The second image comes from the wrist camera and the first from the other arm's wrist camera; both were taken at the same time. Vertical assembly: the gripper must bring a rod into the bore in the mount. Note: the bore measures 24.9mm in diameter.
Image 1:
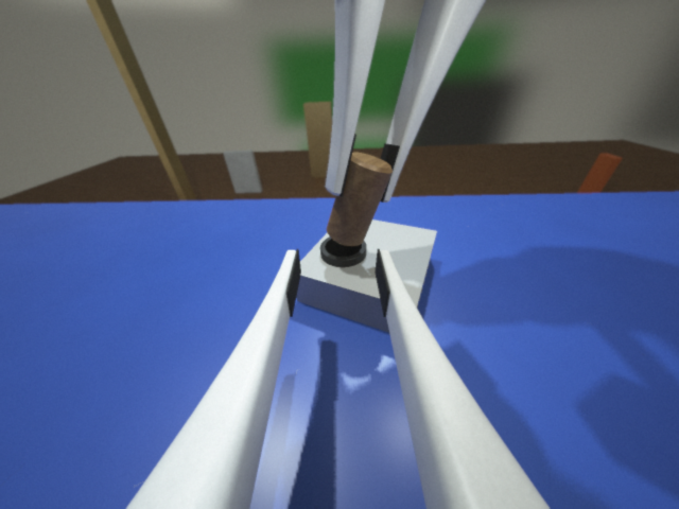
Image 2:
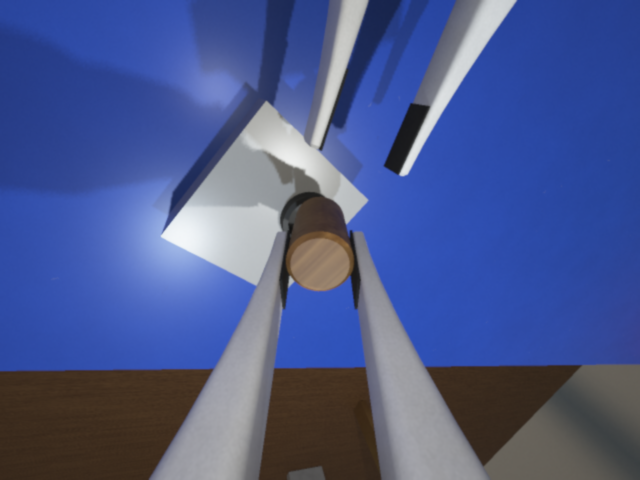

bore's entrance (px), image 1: [343, 245]
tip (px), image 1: [344, 236]
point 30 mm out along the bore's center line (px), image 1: [341, 204]
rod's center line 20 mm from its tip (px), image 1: [354, 207]
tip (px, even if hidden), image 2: [320, 219]
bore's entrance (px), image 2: [310, 222]
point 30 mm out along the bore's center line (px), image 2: [328, 249]
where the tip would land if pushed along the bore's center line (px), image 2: [312, 210]
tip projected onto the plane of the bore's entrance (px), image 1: [344, 252]
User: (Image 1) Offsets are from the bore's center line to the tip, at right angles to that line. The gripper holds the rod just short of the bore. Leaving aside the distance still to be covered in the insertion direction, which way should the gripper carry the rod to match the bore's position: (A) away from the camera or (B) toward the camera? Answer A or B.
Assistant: A
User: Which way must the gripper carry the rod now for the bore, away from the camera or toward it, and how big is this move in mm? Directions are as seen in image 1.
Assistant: Away from the camera, 7 mm.
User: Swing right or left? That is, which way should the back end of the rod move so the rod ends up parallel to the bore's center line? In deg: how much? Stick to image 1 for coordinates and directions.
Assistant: left, 18.7°
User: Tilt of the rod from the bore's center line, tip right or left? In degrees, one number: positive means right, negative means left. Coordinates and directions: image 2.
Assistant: 18.0
